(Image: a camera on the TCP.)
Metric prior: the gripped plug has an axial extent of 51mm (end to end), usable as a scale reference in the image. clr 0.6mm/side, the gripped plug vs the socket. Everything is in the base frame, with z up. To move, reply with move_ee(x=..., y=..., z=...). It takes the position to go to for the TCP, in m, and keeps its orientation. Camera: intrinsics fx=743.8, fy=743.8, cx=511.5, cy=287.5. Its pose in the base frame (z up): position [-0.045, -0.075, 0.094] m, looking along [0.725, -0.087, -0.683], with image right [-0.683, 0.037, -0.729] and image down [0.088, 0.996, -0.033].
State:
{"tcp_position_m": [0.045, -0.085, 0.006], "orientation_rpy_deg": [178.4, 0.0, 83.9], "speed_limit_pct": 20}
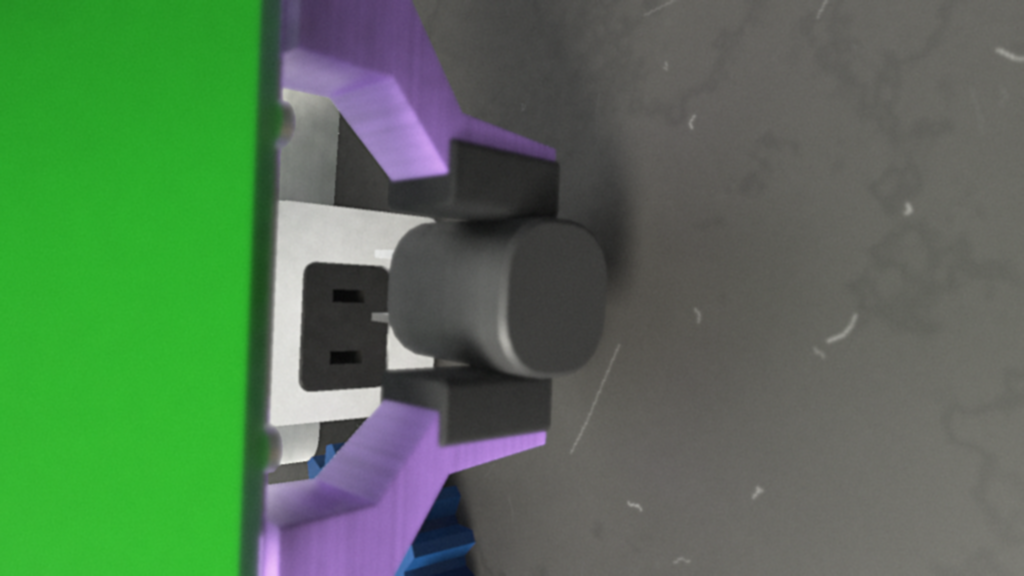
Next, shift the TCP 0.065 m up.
move_ee(x=0.045, y=-0.085, z=0.071)
